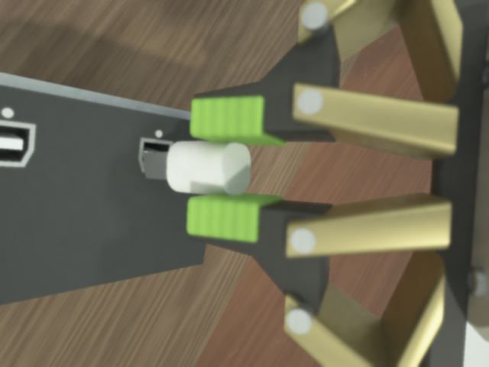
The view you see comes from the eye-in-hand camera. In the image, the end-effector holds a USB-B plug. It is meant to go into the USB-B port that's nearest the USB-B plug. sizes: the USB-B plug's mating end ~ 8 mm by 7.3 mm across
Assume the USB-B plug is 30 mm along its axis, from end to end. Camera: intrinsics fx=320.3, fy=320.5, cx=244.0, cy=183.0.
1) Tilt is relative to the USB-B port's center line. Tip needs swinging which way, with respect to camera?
Away from the camera.
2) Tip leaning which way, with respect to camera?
Toward the camera.
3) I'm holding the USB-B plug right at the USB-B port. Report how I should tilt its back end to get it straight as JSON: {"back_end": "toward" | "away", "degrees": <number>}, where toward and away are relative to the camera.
{"back_end": "toward", "degrees": 8}
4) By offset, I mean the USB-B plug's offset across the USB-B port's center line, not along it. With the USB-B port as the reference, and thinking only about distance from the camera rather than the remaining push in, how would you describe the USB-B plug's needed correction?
Further from the camera
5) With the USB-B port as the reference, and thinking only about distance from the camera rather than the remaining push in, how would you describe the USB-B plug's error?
Closer to the camera than the target
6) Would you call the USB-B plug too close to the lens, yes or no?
Yes
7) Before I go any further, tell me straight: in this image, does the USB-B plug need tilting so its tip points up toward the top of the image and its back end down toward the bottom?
Yes
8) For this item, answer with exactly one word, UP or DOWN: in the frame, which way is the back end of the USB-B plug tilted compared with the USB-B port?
UP
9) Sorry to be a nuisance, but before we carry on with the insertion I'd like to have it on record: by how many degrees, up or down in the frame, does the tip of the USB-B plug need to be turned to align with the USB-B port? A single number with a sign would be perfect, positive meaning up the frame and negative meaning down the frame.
+12°
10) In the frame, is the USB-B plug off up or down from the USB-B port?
down
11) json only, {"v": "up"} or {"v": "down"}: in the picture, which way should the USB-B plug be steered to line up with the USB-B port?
{"v": "up"}
